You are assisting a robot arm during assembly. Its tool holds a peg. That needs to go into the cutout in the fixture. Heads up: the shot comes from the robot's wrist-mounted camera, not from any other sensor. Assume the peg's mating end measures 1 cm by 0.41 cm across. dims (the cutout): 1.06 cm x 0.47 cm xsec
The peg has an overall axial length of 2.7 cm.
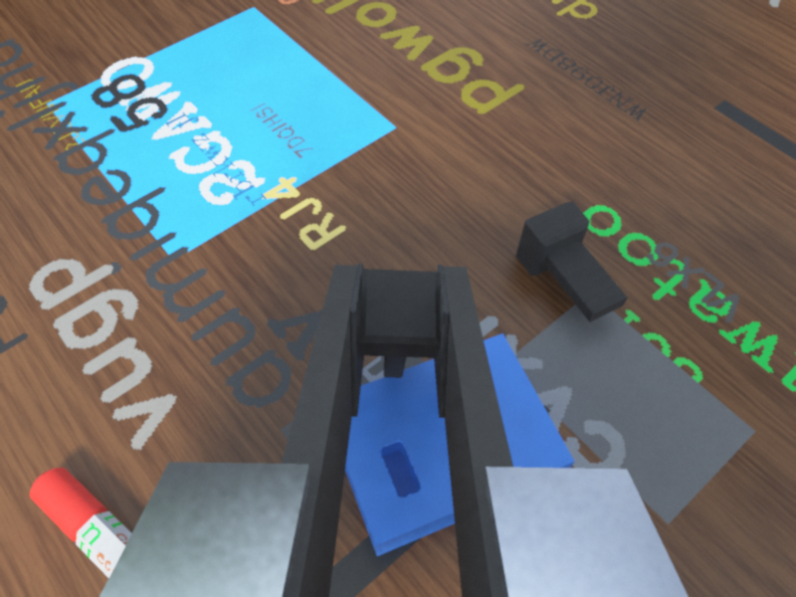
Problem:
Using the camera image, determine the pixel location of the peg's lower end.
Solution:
(393, 355)
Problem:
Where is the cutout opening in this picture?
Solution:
(400, 468)
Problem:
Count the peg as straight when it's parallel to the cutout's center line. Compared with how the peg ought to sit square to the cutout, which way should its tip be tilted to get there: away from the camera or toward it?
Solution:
Toward it
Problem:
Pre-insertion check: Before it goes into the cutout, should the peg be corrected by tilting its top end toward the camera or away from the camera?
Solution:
Its top end should be tilted 8° away from the camera.
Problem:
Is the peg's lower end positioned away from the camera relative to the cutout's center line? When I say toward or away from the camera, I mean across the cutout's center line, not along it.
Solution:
Yes
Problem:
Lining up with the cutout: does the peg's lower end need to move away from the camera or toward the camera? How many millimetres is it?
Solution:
Toward, 23.5 mm
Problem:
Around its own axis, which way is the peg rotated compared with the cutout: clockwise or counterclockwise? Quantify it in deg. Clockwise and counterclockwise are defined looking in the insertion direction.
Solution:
Clockwise, 23 degrees
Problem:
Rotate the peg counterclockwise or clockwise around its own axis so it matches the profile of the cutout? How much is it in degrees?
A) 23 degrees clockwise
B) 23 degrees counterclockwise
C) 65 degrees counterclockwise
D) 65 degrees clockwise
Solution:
B
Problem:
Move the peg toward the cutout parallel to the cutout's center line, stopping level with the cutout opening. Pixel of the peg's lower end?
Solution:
(393, 360)
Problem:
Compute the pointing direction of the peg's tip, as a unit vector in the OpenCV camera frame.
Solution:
[-0.05, 0.40, 0.92]
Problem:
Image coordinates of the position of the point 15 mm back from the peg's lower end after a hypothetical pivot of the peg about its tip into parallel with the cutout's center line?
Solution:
(393, 319)
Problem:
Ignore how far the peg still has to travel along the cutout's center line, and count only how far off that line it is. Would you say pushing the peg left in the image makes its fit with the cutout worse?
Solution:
Yes
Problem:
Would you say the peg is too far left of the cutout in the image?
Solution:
Yes
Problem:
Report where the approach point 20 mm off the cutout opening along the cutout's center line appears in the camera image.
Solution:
(401, 431)
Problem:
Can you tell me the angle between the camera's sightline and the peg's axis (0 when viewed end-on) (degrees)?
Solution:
19 degrees
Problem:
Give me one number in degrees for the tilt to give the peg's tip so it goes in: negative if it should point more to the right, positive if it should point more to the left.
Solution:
-3°
